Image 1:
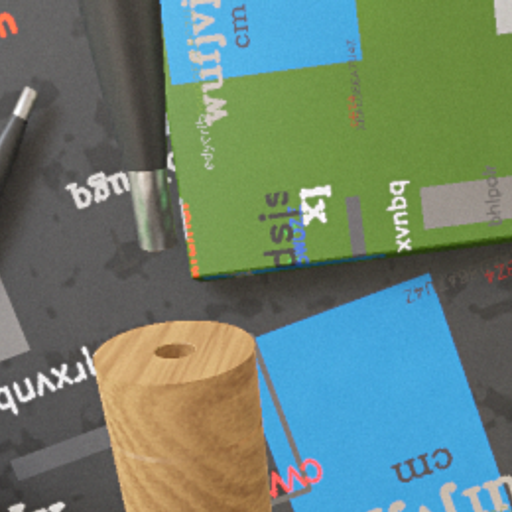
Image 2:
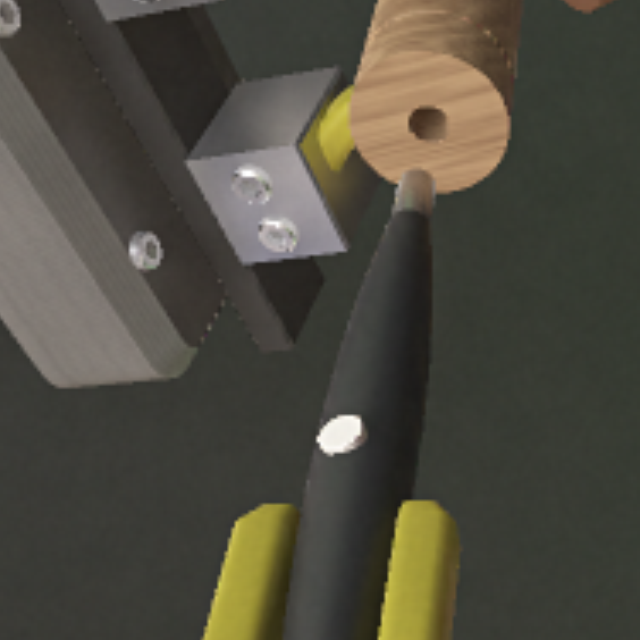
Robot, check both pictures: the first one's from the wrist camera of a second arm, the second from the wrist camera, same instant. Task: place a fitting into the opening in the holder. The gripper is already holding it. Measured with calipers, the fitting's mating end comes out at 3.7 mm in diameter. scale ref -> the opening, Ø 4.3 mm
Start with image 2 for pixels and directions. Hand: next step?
It's lined up and straight, so push it straight in.
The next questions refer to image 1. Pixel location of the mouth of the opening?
[175, 350]
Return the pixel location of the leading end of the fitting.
[158, 245]
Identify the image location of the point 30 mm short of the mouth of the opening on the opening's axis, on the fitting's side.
[125, 35]
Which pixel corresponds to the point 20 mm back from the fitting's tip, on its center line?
[122, 17]
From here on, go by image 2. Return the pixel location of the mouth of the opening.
[428, 124]
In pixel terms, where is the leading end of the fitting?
[417, 183]
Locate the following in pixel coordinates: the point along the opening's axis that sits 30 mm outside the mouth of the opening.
[396, 297]
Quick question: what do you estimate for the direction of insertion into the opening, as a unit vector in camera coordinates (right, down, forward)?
[0.00, -0.68, 0.73]
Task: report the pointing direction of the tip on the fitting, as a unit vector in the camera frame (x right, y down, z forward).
[0.00, -0.68, 0.73]
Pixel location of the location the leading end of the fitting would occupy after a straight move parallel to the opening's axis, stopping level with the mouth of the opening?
[428, 124]
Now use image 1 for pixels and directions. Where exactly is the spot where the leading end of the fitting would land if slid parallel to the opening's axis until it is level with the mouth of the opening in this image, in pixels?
[175, 350]
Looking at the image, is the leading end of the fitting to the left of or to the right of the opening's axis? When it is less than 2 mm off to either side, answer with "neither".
neither
